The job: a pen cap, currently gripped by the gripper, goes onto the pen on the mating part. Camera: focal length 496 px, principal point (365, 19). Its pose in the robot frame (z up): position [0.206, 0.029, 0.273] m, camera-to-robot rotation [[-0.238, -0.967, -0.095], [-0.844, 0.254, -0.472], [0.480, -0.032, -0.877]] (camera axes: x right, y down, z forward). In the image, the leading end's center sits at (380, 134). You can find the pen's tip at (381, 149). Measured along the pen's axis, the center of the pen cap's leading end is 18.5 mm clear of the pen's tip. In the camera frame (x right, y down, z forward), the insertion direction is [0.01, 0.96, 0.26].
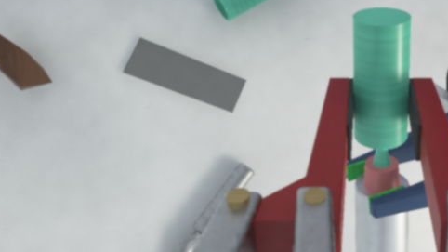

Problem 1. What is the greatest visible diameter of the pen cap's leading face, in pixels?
54 px
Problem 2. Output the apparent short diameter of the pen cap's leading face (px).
29 px
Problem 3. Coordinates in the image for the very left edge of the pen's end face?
(376, 149)
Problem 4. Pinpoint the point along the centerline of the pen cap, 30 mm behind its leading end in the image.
(381, 47)
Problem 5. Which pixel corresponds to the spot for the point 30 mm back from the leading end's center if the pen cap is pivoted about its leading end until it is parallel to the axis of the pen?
(380, 45)
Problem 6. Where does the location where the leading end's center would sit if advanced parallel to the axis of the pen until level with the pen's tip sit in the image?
(380, 186)
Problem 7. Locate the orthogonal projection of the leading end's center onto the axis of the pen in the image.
(382, 103)
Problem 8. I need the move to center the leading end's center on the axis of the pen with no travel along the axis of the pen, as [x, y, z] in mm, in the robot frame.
[3.5, -13.2, -18.9]
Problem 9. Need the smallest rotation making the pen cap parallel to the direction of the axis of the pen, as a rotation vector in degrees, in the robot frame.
[1, 3, -1]
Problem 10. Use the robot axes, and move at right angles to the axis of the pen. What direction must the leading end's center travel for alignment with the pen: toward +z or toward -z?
-z
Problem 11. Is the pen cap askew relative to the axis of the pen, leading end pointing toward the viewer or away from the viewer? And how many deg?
away, 3.8 degrees
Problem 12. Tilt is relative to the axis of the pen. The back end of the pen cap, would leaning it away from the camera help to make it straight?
Yes
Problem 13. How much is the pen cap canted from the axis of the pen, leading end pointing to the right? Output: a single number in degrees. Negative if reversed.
-0.6
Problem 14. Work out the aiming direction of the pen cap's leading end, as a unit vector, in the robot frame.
[-0.94, 0.09, -0.32]
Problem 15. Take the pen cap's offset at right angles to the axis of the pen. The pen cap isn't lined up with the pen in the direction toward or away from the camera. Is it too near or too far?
Too near
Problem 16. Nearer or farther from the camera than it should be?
nearer
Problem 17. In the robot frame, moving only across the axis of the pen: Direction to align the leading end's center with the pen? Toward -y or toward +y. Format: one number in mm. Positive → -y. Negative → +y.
13.2
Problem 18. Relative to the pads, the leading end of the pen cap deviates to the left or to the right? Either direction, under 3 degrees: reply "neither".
neither
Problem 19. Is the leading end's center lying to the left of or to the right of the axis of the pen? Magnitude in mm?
left, 0.5 mm
